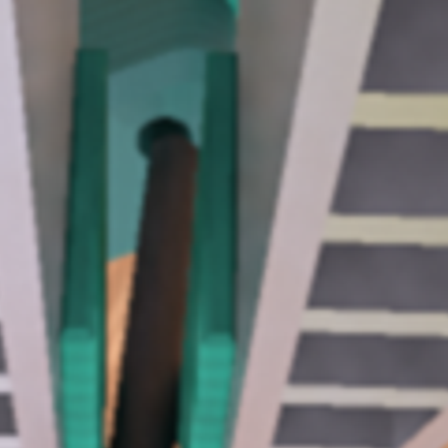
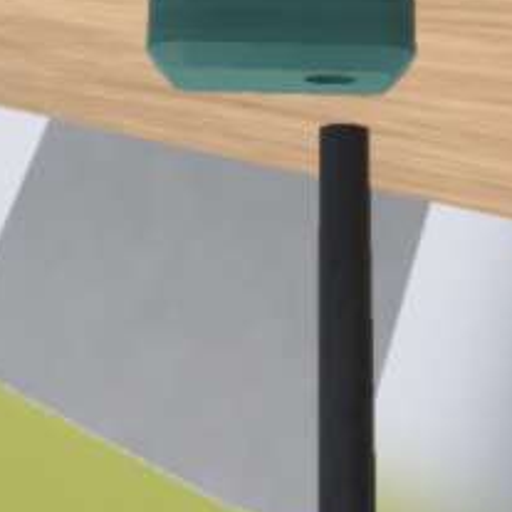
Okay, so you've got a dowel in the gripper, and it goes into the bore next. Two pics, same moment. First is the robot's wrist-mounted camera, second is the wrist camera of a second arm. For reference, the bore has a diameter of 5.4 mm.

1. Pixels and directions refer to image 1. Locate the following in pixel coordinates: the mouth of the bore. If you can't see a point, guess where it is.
(164, 141)
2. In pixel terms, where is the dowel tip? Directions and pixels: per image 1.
(174, 160)
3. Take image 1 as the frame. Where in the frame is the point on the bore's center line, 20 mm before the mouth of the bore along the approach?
(162, 270)
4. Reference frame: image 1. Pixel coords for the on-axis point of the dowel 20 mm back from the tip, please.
(162, 274)
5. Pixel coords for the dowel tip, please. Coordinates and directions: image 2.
(343, 129)
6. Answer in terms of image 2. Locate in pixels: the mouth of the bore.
(330, 80)
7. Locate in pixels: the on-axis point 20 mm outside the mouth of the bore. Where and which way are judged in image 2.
(330, 300)
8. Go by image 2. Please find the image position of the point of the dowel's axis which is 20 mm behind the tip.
(345, 357)
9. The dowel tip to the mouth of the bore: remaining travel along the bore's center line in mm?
4.8 mm
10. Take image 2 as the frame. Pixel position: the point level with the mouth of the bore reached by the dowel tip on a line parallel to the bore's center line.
(343, 79)
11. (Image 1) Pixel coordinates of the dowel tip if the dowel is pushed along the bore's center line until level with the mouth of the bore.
(175, 132)
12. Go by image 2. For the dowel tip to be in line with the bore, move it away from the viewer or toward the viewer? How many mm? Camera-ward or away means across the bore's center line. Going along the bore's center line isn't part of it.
0.5 mm away
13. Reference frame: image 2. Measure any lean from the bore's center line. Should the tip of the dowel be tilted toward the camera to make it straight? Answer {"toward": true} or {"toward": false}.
{"toward": true}
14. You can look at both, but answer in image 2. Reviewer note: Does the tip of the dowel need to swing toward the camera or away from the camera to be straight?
The tip needs to swing 6° toward the camera.
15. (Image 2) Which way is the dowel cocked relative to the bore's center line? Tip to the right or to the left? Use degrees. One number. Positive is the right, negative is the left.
0
